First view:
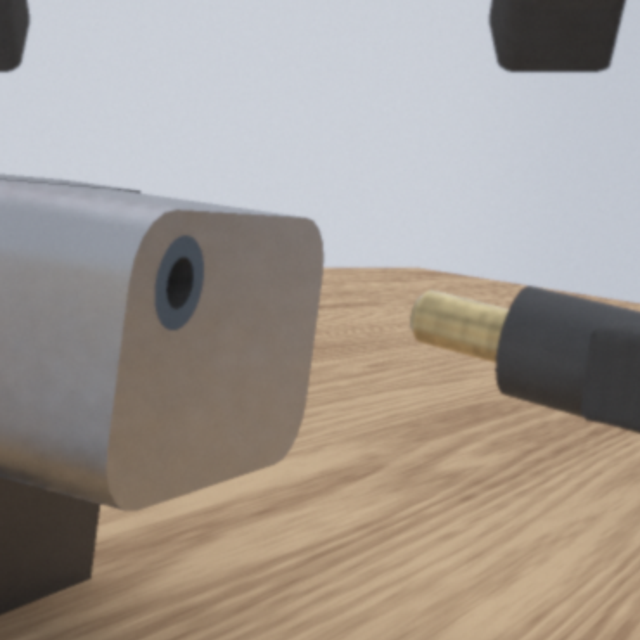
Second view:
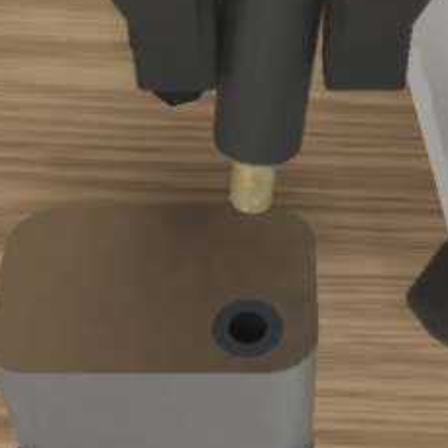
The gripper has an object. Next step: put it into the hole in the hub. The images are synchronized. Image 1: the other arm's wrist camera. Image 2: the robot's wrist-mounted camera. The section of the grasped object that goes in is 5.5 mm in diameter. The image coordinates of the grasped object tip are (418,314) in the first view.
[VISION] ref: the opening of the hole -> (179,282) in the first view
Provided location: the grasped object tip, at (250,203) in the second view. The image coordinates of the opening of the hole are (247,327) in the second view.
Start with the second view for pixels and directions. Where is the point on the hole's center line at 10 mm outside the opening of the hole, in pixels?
(246,286)
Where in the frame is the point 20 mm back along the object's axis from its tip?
(264,77)
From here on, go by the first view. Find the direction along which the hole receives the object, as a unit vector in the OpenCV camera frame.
[-0.89, -0.12, 0.44]
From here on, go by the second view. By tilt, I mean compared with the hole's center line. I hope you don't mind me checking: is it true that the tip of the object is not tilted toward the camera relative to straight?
No
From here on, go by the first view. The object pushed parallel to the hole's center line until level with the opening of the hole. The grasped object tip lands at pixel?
(177,272)
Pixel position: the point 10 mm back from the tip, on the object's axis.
(509,338)
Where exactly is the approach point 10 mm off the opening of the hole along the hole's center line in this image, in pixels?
(258,297)
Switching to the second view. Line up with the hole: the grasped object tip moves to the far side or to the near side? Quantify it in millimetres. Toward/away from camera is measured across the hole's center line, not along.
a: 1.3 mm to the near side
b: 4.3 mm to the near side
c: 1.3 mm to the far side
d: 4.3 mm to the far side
c
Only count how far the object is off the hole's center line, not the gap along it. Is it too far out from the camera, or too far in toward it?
Too far in toward the camera, 1.3 mm.
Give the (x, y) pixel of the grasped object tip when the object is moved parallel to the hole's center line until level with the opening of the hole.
(253,334)
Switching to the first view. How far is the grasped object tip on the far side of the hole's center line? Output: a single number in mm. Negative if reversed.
-1.0
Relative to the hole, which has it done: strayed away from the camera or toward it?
toward
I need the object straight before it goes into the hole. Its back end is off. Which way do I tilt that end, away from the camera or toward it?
Away from the camera.
